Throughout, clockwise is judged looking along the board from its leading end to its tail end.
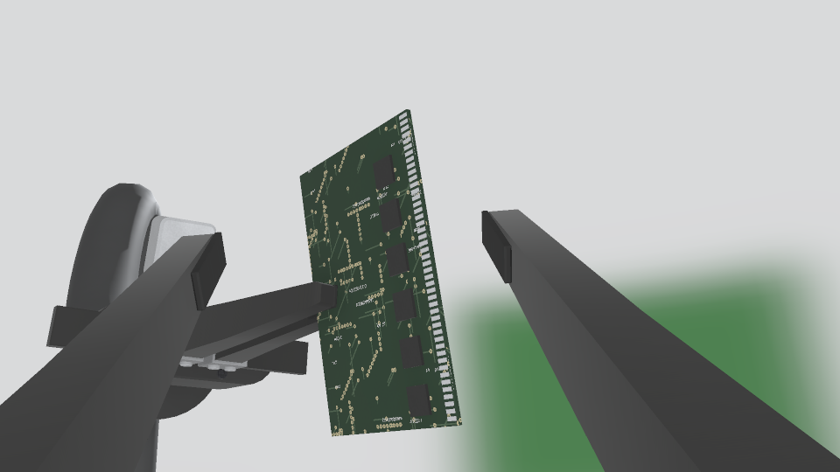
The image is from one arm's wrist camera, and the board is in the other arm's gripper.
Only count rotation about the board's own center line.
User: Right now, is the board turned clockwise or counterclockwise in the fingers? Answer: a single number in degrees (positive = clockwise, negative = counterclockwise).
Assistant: -12
